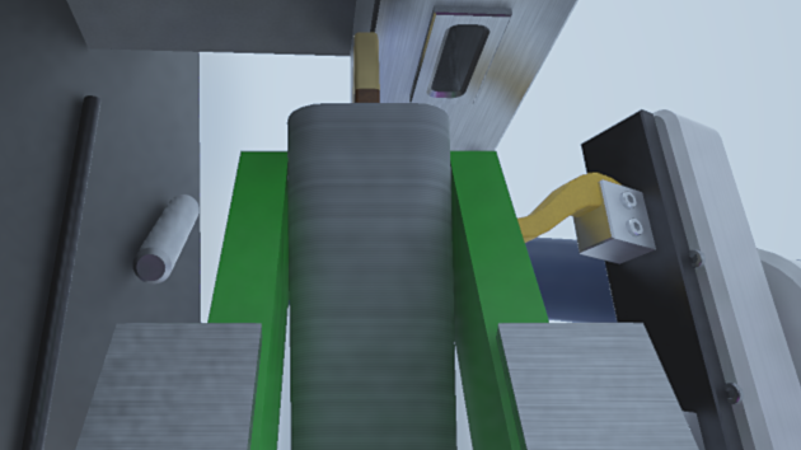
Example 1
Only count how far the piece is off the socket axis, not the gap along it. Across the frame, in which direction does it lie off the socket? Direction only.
left
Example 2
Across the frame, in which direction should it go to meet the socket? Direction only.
right
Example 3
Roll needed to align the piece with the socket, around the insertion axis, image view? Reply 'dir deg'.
cw 3
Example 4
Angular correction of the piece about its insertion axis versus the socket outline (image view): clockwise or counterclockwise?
clockwise
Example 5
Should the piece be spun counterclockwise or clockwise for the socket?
Clockwise
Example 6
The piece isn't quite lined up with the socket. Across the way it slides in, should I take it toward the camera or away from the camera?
away
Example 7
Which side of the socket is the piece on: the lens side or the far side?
the lens side
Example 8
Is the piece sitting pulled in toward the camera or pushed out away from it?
Pulled in toward the camera, 2.5 mm.
